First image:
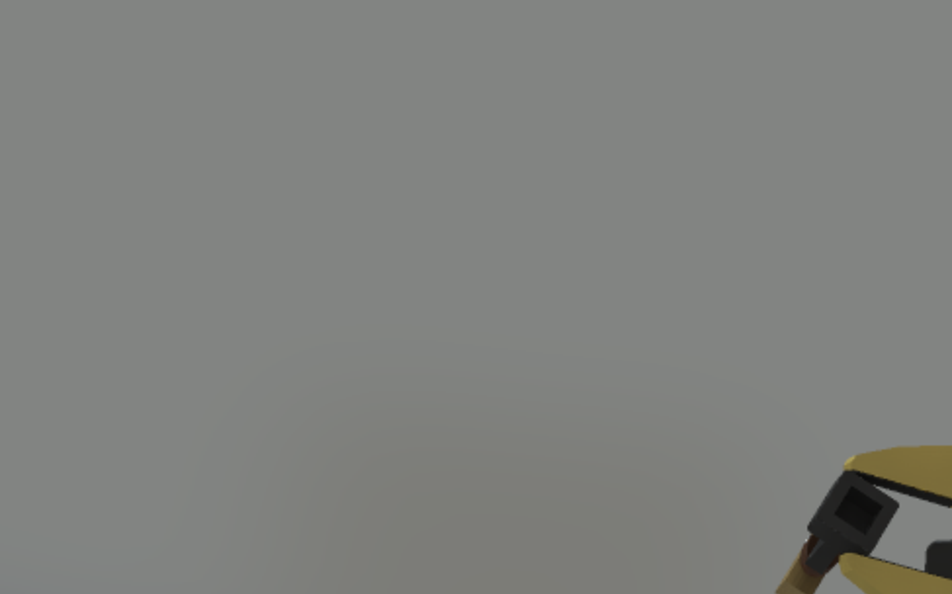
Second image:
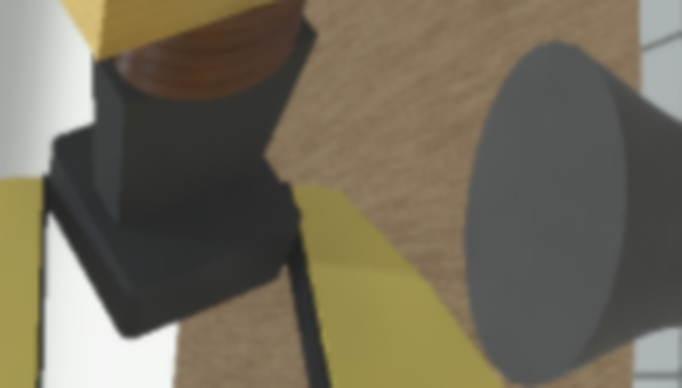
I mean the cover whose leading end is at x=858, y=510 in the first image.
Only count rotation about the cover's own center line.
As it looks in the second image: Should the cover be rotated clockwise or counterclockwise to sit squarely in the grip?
Clockwise
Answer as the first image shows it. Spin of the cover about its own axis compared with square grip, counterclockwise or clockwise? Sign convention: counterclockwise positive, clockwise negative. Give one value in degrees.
-27
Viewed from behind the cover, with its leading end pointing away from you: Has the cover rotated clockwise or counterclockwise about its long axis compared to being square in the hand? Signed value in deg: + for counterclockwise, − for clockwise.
27
